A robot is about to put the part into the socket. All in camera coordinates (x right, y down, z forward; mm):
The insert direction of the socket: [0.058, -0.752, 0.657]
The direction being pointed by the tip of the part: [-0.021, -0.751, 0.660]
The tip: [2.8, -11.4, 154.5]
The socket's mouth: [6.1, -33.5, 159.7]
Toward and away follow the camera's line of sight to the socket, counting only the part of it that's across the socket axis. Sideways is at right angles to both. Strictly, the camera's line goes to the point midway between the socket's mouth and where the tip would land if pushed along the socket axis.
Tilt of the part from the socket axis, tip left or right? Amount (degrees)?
5 deg left

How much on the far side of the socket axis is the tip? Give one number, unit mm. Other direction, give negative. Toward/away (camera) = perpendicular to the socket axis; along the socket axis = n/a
10.7

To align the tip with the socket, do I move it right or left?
Right
